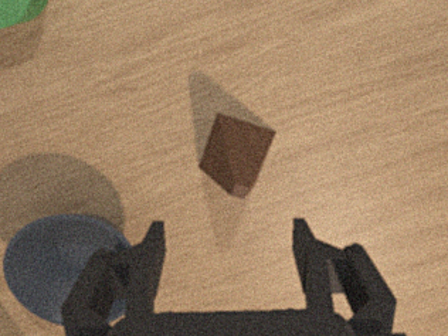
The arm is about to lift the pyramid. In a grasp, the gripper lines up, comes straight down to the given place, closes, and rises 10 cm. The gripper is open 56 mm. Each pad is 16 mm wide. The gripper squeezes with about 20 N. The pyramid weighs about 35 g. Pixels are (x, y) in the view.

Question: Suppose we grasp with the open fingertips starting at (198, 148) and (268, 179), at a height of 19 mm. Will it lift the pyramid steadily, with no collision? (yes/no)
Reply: yes
